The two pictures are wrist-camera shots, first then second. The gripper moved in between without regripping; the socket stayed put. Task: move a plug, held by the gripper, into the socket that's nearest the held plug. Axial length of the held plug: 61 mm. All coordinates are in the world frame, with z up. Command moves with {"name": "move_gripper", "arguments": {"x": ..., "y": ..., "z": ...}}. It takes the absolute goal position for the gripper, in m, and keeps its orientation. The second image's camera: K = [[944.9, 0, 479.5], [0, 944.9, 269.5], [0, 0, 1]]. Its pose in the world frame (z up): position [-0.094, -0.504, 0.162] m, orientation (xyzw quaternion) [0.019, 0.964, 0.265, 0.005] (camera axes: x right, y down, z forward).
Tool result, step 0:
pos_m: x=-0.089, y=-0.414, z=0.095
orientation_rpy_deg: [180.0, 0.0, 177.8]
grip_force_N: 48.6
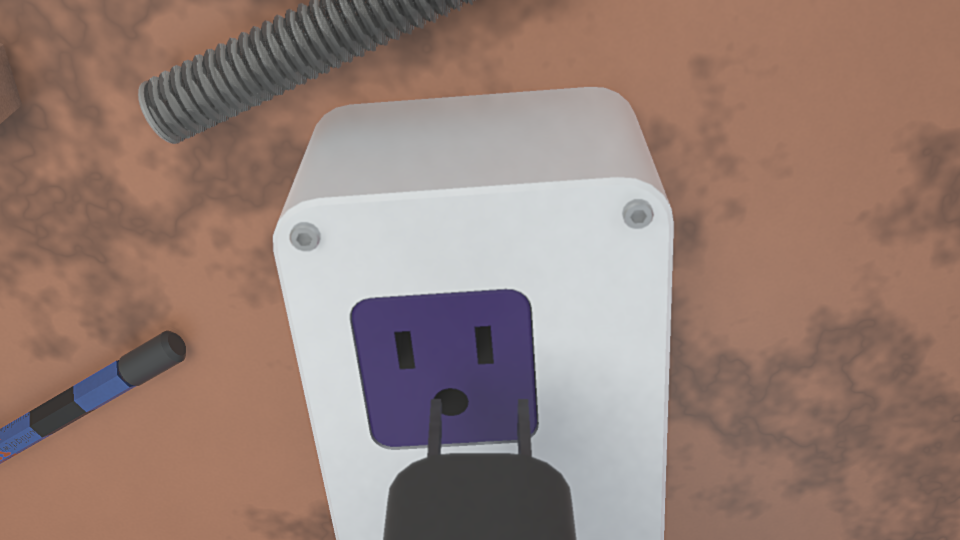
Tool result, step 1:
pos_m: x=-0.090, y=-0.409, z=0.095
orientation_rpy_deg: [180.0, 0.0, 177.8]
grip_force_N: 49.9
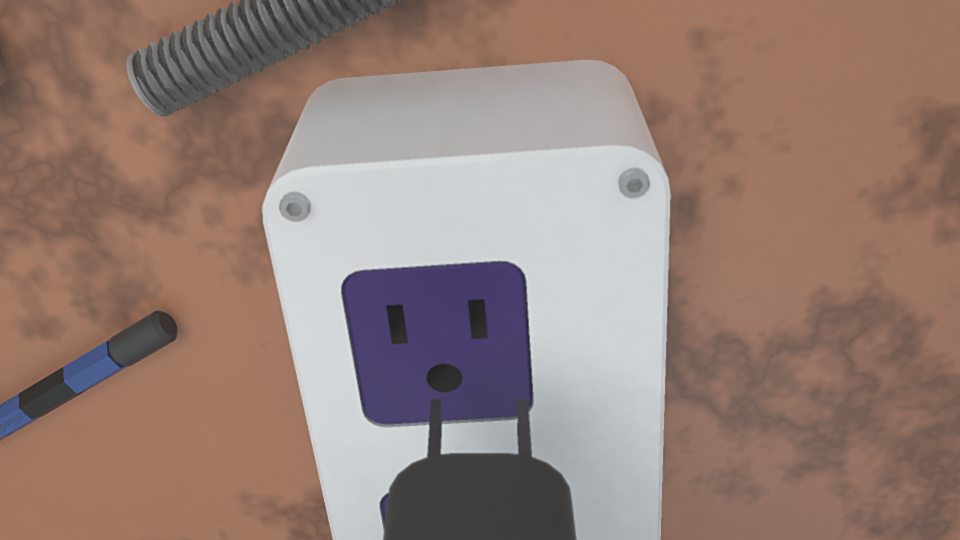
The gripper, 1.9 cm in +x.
{"name": "move_gripper", "arguments": {"x": -0.071, "y": -0.409, "z": 0.095}}

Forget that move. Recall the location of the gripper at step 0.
x=-0.089, y=-0.414, z=0.095
